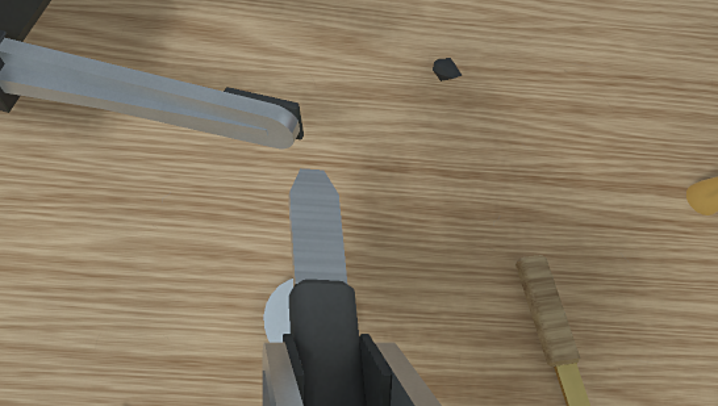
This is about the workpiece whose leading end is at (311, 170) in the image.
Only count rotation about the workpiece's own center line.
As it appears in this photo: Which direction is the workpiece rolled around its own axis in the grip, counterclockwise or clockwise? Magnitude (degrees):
Clockwise, 6.6°
